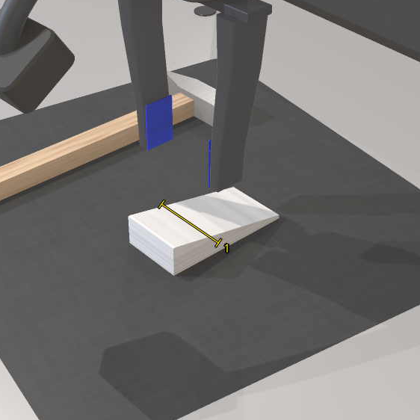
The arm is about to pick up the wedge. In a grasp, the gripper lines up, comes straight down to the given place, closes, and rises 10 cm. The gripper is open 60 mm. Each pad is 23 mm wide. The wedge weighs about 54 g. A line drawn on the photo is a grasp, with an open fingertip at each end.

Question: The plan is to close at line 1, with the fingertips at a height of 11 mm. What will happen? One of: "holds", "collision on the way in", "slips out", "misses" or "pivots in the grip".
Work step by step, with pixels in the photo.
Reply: Open fingertips: [161, 204] and [218, 242]
Way in: clear.
The fingers overlap it by 7 mm from their tips.
Width at the pads: 46 mm
Once gripped, the pads press on it head-on.
Weight: about 54 g
Center of mass: [192, 228], 1 mm horizontally from the middle of where it's gripped
The pads can hold that.
Answer: holds
